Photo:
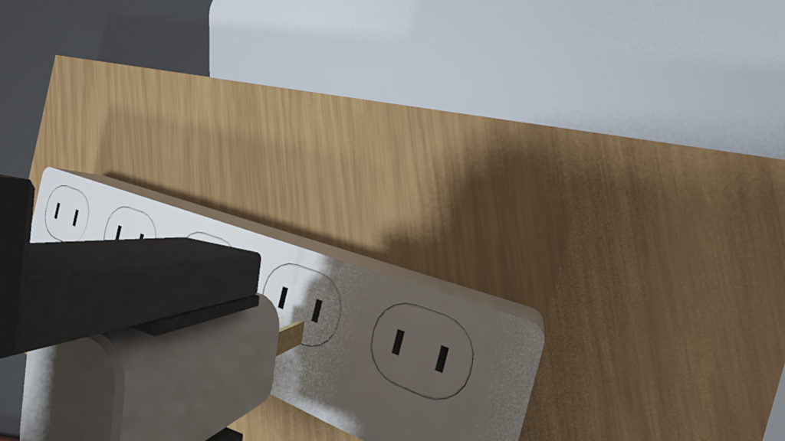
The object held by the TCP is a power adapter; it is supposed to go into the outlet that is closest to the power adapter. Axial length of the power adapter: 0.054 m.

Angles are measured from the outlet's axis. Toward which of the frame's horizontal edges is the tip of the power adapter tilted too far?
Toward the top edge
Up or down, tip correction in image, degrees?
Down 3°
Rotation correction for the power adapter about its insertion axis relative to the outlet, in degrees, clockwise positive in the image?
+6
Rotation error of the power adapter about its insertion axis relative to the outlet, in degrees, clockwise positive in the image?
-6
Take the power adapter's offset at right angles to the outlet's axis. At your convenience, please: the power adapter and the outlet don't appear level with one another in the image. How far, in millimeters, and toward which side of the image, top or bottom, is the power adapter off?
Toward the bottom, 4.8 mm
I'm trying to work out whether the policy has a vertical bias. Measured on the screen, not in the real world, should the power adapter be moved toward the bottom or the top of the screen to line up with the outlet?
Top
